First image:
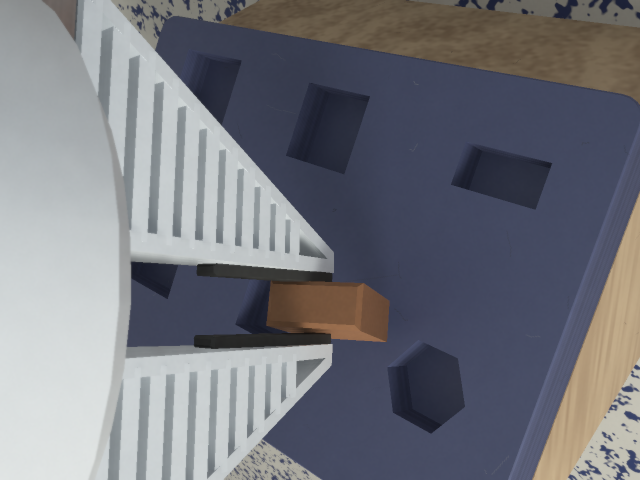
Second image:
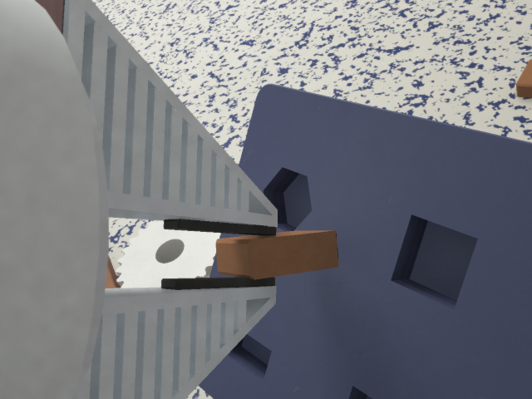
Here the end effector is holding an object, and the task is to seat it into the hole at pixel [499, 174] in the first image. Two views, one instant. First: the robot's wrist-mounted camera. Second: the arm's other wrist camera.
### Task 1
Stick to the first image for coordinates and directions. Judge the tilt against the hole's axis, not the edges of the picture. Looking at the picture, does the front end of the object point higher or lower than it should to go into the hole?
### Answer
lower
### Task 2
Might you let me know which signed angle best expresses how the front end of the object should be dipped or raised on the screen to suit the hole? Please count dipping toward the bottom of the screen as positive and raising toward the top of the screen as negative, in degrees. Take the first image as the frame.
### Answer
-10°
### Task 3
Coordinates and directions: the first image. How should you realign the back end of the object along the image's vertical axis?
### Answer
Tilt it down
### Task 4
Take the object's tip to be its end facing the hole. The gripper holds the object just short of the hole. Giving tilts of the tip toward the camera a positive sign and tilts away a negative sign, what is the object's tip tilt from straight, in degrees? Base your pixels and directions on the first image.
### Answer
-16°
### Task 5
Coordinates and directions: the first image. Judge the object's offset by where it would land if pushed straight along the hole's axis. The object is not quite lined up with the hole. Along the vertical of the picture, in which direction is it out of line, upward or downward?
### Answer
Downward
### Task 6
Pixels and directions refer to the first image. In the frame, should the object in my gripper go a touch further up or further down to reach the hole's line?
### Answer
up
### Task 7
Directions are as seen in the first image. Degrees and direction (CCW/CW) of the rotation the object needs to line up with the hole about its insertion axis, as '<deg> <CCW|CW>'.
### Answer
20 CW
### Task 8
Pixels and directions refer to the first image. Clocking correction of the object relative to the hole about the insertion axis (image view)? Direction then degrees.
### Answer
CW 20 deg
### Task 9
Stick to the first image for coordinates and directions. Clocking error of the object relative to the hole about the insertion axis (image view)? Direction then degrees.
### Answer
CCW 20 deg
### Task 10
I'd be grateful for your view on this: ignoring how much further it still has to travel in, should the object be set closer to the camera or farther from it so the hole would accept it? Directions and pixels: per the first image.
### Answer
closer
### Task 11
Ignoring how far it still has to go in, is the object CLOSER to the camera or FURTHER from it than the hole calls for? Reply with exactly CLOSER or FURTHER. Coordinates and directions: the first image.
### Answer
FURTHER
